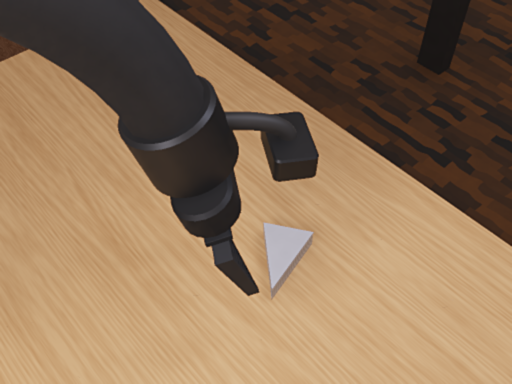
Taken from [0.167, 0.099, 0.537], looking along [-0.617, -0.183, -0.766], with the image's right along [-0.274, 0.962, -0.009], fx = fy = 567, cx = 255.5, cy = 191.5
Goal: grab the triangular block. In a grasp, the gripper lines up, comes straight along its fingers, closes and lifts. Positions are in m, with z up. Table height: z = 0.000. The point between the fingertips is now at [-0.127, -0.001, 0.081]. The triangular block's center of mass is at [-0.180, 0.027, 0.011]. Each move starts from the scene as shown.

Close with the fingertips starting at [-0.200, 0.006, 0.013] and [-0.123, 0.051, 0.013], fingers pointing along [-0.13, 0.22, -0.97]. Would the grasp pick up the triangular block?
No.

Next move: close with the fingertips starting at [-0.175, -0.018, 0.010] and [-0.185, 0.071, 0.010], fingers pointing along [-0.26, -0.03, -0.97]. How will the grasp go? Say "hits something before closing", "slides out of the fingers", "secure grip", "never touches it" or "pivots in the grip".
secure grip

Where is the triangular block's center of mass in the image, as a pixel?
[282, 252]

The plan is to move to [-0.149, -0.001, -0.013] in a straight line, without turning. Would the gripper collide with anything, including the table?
Yes

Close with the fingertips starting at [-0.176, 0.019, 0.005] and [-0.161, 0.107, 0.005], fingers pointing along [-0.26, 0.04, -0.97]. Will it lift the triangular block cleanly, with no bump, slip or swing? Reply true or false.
false

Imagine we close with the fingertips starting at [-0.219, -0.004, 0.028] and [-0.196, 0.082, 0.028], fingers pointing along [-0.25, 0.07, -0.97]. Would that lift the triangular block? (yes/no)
no

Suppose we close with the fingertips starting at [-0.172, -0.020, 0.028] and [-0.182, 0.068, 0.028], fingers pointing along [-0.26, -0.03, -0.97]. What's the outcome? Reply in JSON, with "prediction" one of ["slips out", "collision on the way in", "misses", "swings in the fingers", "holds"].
{"prediction": "misses"}

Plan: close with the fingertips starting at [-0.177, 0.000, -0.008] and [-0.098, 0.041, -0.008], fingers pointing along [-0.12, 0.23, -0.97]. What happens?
A finger hits the table on the way in.
